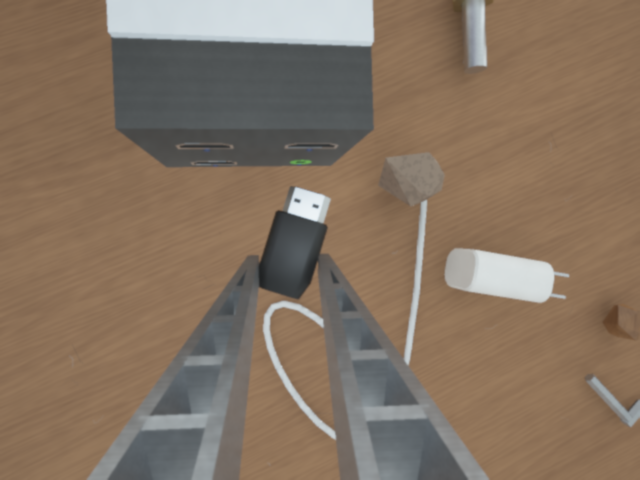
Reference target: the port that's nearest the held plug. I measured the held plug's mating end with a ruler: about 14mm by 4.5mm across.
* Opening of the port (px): (311, 145)
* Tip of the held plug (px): (310, 192)
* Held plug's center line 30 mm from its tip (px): (283, 279)
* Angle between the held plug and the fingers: 65°
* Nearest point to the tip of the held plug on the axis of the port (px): (313, 189)
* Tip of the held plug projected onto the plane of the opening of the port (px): (309, 150)
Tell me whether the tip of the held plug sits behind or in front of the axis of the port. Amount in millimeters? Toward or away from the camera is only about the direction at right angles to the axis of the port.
Behind, 7.0 mm
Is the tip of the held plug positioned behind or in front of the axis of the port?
Behind
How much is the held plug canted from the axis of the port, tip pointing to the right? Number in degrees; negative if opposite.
19
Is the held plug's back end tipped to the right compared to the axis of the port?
No
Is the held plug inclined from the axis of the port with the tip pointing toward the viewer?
No
